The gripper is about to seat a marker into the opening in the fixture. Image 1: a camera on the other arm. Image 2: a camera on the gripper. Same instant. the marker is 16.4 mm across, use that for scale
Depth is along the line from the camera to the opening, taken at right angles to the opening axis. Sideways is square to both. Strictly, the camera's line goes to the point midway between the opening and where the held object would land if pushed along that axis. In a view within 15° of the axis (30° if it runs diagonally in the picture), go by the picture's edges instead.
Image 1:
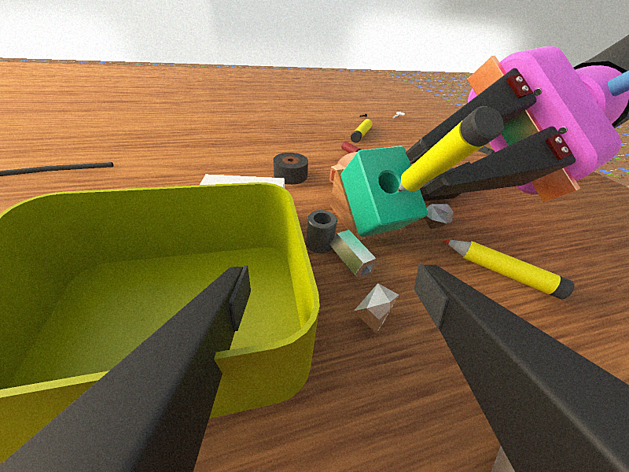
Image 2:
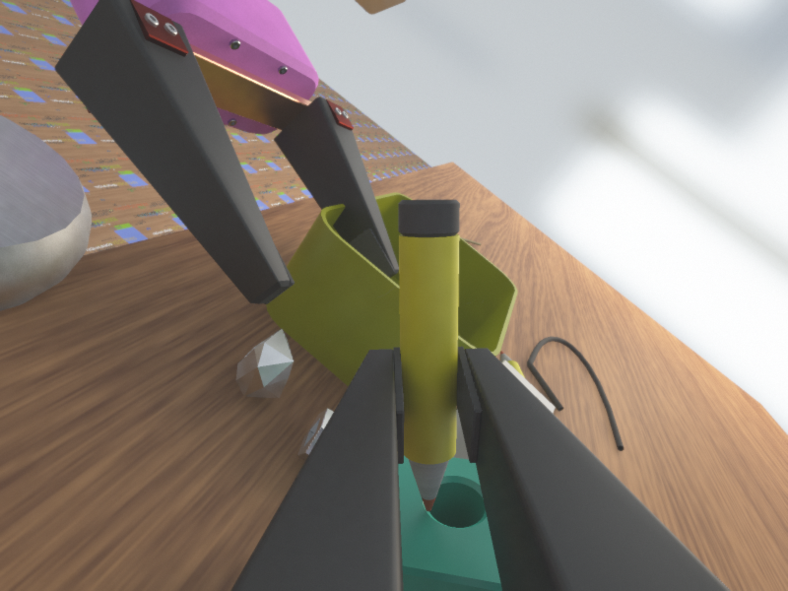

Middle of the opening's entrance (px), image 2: x=456, y=500
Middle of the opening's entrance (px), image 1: x=390, y=182
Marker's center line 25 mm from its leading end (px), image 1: x=414, y=178
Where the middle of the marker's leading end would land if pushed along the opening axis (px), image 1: x=399, y=190
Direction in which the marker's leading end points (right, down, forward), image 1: [-0.12, 0.17, 0.98]
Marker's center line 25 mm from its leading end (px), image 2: x=428, y=435
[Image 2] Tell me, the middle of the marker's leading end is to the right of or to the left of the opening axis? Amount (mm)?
8 mm left
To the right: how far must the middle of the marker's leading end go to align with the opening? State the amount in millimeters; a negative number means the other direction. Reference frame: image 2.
+8
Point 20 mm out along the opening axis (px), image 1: x=404, y=170
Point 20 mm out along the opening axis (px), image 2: x=459, y=449
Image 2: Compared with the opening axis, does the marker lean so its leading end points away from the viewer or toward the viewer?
Toward
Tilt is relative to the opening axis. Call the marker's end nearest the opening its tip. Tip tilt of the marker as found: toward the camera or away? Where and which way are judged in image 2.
As found, the tip is tilted 10° toward the camera.
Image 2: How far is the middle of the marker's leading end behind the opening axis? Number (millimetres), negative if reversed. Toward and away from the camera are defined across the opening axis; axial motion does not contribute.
-5
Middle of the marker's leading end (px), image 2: x=428, y=509
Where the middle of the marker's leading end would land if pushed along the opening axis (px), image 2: x=428, y=510
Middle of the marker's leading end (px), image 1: x=399, y=190
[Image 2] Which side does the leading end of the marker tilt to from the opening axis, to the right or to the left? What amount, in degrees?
2 degrees right
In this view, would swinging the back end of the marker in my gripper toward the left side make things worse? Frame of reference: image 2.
Yes
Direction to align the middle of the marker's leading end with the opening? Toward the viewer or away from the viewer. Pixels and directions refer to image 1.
Toward
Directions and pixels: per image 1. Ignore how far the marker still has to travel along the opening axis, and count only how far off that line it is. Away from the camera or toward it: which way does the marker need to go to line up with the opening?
toward
